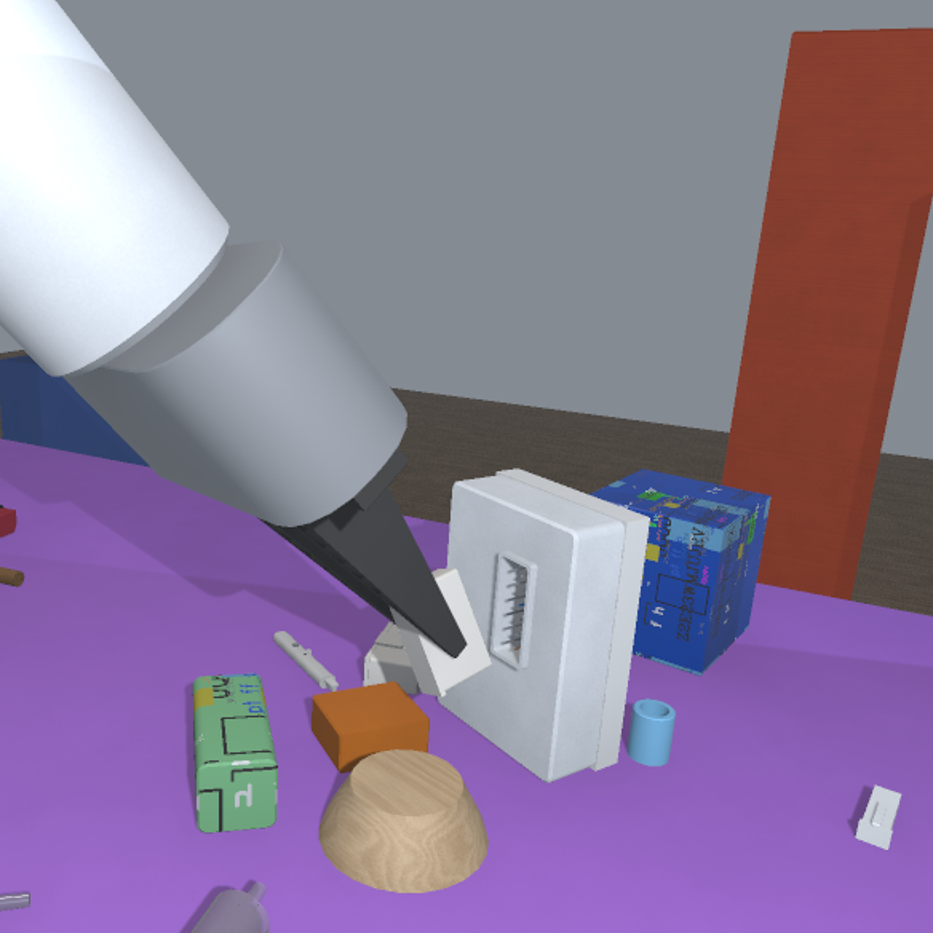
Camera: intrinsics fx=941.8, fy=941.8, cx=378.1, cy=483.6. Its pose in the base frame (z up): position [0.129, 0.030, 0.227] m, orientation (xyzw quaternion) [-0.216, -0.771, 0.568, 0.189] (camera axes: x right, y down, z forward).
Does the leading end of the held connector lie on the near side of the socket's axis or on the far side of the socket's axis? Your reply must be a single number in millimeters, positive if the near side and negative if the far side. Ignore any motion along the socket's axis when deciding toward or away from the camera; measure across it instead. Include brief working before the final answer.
Leading end at (465, 616), socket at (509, 610)
Gap along the axis ≈ 17.1 mm
Pushed straight in, it lands at (500, 607)
Its miss has a component of 8.6 px to the far side
Scale that way ≈ 1.63 px/mm
Offset = 8.6 / 1.63 = 5.3 mm
=> -5.3
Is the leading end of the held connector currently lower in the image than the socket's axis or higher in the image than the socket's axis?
Higher
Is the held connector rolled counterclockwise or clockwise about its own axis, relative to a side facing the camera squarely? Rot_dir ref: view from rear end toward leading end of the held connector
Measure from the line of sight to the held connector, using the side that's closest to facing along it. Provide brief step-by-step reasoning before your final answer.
Across its leading end, its midline runs from (447, 568) to (482, 664)
Square to the camera, that would run from (440, 570) to (489, 663)
So it's rolled about 15° clockwise
=> Clockwise
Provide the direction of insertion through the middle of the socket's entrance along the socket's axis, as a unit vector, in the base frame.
[-1.00, 0.00, 0.00]
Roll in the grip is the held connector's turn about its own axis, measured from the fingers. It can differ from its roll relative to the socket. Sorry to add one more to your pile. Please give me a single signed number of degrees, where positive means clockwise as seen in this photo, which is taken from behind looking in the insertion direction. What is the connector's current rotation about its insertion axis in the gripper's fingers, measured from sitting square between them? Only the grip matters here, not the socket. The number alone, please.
-16
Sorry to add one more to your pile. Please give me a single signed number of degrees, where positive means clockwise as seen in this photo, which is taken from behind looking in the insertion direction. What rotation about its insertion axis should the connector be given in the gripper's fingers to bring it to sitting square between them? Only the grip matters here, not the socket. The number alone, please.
16
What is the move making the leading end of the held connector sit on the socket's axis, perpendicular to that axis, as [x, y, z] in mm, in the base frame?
[0.0, 5.6, 1.0]
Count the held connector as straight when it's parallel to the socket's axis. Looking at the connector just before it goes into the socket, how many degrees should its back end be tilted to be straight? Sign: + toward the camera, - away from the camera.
+8°
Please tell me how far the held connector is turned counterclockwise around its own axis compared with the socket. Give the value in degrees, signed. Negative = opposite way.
22
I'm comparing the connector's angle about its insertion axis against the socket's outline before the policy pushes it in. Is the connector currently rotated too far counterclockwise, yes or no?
Yes.
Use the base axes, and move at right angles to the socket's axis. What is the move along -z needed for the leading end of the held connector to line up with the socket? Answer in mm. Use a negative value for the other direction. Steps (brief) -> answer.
Move toward the bottom of the picture ≈ 2.0 mm, along [0.00, 0.51, -0.86]
Move to the far side ≈ -5.3 mm, along [0.00, -0.86, -0.51]
z: 2.0 × -0.86 + -5.3 × -0.51 = 1.0 mm
=> -1.0
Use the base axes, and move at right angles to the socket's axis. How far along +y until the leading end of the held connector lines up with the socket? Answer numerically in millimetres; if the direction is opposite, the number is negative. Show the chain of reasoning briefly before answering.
Move toward the bottom of the picture ≈ 2.0 mm, along [0.00, 0.51, -0.86]
Move to the far side ≈ -5.3 mm, along [0.00, -0.86, -0.51]
y: 2.0 × 0.51 + -5.3 × -0.86 = 5.6 mm
=> 5.6
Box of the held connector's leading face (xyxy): [437, 568, 493, 665]
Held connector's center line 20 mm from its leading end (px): (422, 638)
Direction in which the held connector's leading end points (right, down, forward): [0.83, -0.35, 0.44]
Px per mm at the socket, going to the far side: 1.7
